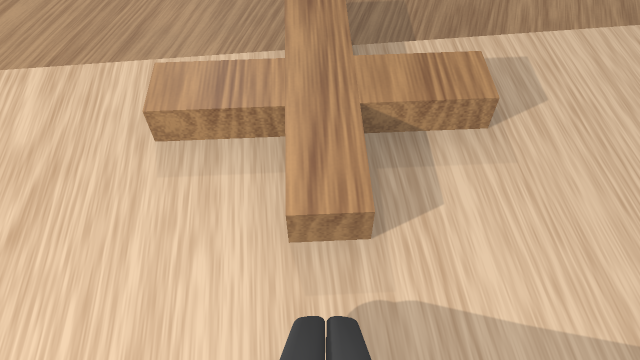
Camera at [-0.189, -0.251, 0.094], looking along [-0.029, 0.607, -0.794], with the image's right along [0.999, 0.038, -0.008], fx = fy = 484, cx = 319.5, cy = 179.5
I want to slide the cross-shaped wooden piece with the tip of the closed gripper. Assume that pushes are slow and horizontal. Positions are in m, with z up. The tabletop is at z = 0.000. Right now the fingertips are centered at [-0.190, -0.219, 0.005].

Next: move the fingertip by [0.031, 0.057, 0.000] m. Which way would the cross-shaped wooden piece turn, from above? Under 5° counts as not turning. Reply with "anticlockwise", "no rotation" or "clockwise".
anticlockwise
